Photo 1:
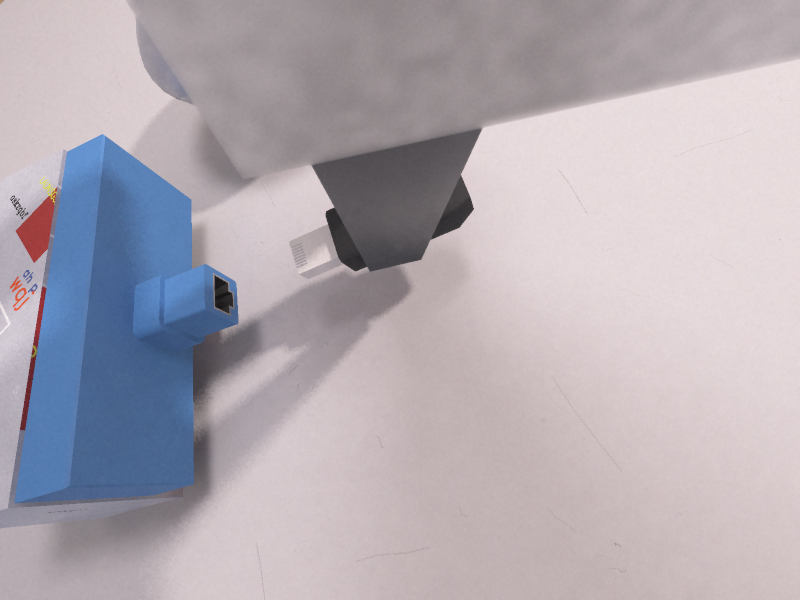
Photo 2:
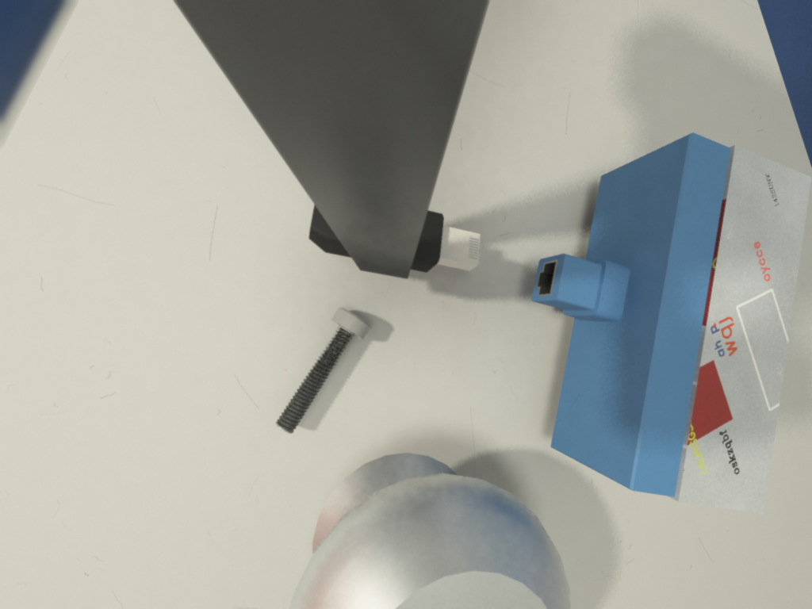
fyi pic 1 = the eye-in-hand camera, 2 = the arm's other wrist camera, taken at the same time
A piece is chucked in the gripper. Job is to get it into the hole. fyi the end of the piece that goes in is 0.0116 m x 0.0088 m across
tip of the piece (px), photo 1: (298, 260)
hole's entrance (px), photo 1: (221, 294)
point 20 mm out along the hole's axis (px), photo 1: (272, 275)
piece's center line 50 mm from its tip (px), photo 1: (443, 196)
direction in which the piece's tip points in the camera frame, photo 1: [-0.91, 0.37, 0.18]
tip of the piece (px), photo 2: (475, 252)
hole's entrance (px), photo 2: (547, 278)
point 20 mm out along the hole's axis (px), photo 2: (500, 265)
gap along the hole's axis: 32 mm
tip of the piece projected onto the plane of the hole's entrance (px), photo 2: (554, 275)
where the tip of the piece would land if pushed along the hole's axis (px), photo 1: (213, 292)
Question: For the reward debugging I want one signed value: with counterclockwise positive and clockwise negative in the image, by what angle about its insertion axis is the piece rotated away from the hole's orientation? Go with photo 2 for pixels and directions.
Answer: 10°
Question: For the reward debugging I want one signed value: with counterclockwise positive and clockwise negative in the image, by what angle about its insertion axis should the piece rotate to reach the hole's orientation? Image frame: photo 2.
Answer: -10°
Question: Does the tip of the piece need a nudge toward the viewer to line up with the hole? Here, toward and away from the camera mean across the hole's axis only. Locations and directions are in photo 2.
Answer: no
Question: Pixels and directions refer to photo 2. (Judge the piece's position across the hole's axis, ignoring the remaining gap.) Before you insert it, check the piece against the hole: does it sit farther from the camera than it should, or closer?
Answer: Closer
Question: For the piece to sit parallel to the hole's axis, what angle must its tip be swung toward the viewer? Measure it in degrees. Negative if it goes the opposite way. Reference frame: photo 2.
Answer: 1
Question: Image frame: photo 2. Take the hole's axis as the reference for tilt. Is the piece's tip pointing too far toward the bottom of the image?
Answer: No
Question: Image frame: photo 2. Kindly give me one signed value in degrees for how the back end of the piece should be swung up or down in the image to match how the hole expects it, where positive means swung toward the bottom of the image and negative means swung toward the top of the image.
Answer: -3°
